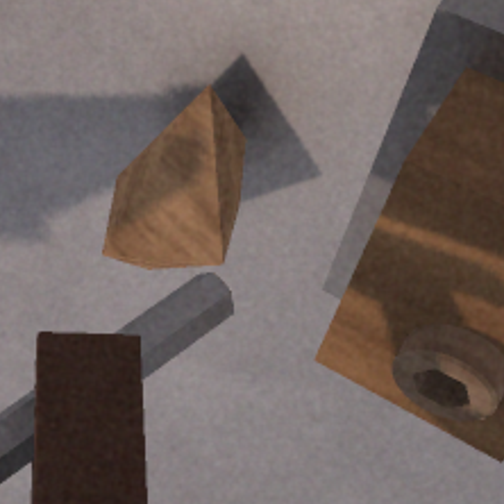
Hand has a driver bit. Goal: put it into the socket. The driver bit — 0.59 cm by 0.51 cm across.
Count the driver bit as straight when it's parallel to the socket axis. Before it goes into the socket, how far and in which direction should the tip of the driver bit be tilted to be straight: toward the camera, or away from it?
1.7° toward the camera
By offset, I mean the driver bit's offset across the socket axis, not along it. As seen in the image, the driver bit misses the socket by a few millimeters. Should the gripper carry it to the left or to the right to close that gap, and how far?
To the right, 25.2 mm
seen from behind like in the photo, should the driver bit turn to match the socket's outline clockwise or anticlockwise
anticlockwise
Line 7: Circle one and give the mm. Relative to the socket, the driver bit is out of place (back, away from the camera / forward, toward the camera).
Forward, toward the camera, 3.5 mm
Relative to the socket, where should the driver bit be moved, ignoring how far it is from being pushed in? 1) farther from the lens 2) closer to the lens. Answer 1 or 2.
1
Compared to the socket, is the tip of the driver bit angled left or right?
Right.
